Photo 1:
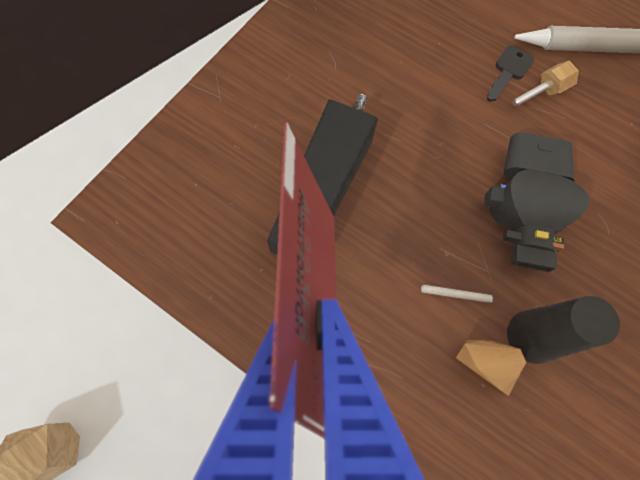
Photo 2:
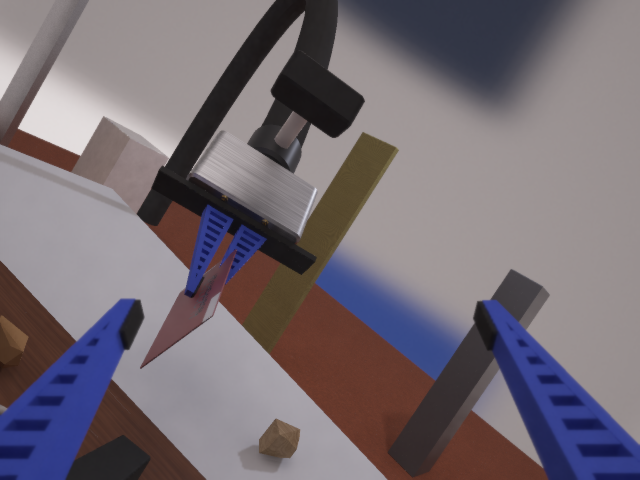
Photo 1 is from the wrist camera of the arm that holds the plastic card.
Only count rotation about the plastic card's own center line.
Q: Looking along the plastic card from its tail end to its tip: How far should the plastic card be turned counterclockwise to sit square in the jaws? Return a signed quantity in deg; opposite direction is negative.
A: -18

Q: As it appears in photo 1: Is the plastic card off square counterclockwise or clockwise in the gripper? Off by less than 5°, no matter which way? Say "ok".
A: counterclockwise

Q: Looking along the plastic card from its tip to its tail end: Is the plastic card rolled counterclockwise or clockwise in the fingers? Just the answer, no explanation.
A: clockwise

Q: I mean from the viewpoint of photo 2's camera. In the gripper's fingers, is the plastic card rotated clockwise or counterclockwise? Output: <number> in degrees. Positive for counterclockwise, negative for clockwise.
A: -18
